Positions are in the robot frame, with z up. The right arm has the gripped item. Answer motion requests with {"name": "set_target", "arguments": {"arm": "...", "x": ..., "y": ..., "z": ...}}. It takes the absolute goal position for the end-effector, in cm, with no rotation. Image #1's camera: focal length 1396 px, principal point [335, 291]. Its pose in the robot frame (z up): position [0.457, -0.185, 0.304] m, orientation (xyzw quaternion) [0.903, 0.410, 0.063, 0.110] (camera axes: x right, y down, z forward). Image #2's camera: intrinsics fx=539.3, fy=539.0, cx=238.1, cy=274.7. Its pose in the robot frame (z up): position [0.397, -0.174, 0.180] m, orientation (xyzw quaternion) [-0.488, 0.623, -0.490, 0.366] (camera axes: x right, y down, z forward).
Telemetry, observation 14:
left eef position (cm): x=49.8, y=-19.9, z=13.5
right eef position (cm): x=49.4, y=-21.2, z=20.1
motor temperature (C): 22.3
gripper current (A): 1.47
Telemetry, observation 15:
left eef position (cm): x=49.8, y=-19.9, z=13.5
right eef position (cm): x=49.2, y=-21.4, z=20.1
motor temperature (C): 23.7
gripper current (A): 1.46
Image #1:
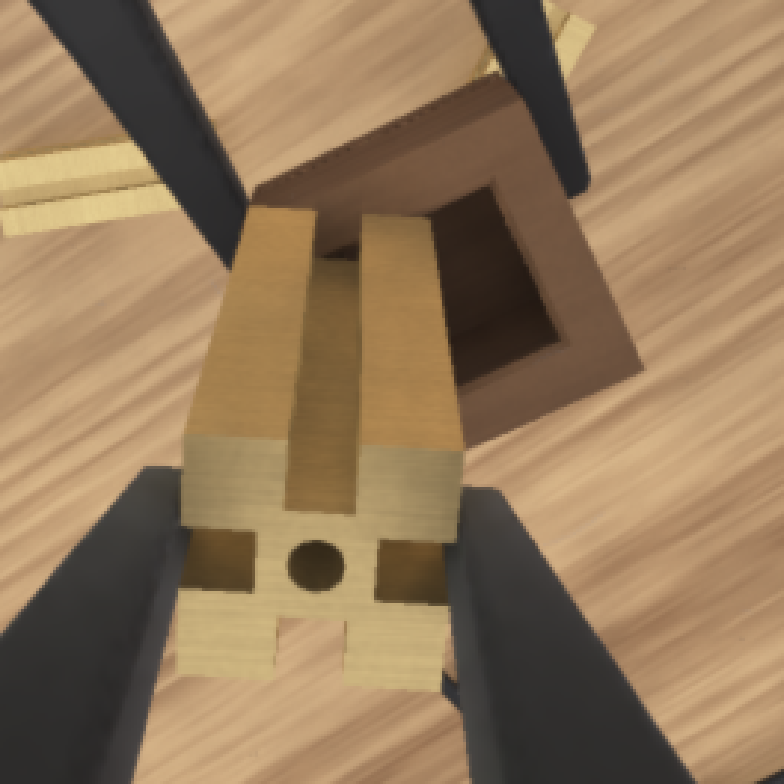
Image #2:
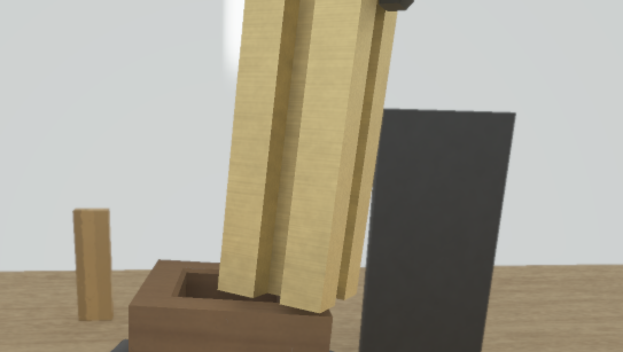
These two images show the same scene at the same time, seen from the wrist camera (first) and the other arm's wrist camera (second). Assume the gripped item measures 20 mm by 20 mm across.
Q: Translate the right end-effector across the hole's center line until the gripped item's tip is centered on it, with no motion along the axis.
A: {"name": "set_target", "arguments": {"arm": "right", "x": 50.1, "y": -20.5, "z": 20.1}}
